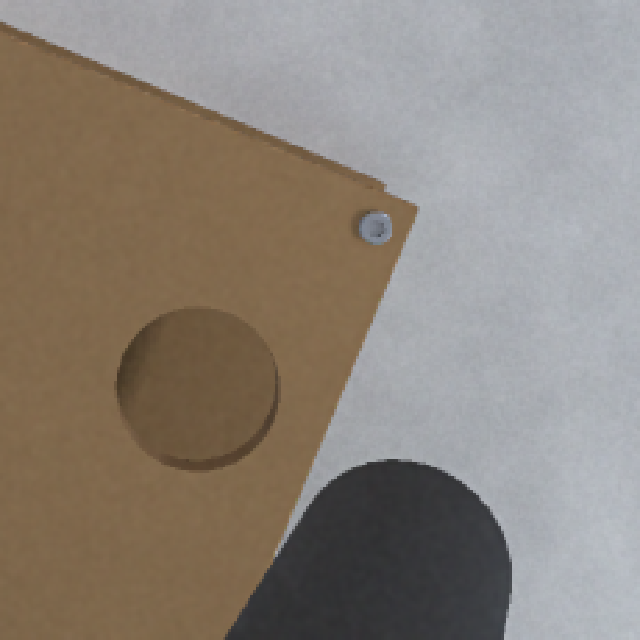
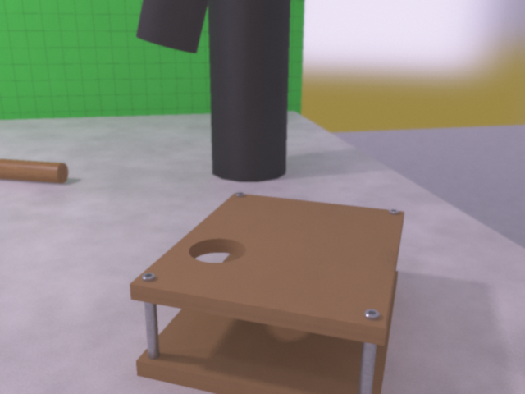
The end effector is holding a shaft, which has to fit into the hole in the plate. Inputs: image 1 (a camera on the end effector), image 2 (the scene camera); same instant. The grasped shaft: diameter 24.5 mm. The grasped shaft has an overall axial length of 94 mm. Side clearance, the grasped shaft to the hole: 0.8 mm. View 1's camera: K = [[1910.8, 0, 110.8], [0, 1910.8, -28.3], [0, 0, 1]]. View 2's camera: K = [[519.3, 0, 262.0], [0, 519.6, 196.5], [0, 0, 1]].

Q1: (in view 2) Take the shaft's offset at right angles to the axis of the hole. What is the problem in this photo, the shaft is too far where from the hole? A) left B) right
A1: A
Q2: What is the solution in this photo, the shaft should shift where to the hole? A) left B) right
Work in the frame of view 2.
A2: B
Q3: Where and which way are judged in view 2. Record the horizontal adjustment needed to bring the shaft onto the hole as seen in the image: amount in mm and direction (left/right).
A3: 19 mm right
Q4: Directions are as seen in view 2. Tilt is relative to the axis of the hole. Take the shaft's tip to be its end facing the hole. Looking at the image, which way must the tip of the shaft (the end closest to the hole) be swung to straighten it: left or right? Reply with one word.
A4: right
